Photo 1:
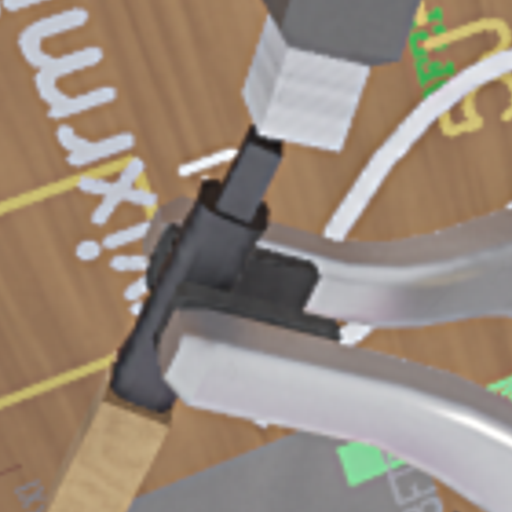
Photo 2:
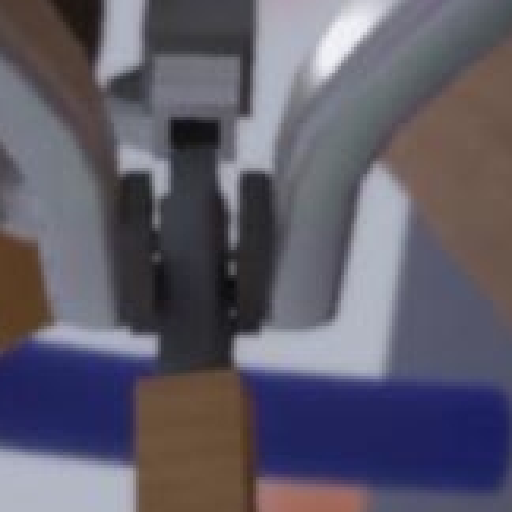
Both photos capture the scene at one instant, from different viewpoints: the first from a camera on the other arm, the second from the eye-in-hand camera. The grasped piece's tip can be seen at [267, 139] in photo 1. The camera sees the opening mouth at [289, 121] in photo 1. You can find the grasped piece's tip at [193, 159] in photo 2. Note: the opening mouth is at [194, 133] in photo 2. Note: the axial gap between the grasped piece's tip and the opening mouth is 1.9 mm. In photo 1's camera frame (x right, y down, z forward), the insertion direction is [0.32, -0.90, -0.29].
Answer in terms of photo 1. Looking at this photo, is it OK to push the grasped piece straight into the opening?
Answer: Not yet. Tilt the grasped piece's back end 7 deg right, pivoting on its leading end. Roll it 13 deg clockwise, as seen from its back end. Move the grasped piece 1.3 mm right. Then guide it straight in.

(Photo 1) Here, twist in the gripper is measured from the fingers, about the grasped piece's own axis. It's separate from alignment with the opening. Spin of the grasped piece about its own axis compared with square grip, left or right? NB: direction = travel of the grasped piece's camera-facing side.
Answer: Left

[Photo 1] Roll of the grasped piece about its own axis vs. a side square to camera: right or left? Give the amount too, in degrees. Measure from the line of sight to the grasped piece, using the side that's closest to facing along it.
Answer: Can't tell exactly from this view: probably between 11 deg left and 21 deg right. I'd look again from closer, or from another side.
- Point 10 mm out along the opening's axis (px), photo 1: [252, 230]
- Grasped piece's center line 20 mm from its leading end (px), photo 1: [167, 338]
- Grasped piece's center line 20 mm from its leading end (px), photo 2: [195, 339]
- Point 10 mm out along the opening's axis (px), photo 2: [189, 207]
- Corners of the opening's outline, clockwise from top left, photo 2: [167, 116], [221, 118], [220, 150], [168, 149]
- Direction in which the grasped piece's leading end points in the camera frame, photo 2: [-0.01, -0.85, 0.52]
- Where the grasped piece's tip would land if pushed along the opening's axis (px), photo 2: [194, 145]
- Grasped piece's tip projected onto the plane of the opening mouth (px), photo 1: [274, 118]
